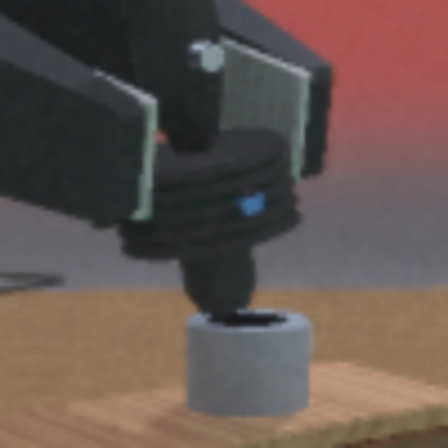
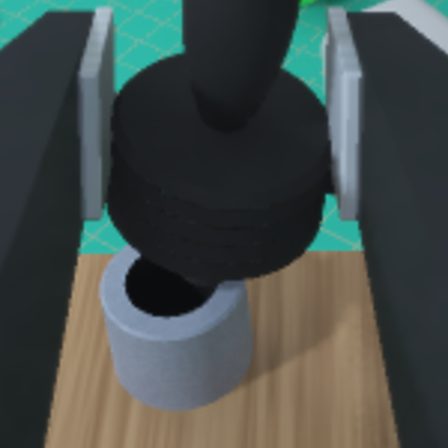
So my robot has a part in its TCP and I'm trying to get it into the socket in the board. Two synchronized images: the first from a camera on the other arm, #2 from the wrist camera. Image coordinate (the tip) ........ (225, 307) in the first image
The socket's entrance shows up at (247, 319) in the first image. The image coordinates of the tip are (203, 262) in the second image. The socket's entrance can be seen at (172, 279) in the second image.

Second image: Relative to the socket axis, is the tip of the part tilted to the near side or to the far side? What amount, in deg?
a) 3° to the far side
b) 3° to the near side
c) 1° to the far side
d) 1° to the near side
a
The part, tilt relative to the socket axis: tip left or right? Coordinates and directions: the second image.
left
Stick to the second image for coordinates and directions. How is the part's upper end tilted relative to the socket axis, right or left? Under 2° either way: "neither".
right
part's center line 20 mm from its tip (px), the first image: (200, 173)
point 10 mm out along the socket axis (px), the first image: (247, 251)
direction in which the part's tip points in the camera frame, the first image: [0.17, 0.95, 0.24]
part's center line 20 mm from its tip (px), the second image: (221, 138)
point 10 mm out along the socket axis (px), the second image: (162, 218)
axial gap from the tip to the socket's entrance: 2.3 mm
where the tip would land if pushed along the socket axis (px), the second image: (205, 276)
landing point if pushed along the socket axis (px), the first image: (225, 323)
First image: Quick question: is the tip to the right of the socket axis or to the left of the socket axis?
left
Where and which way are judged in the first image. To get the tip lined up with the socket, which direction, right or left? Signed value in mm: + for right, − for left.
3.2
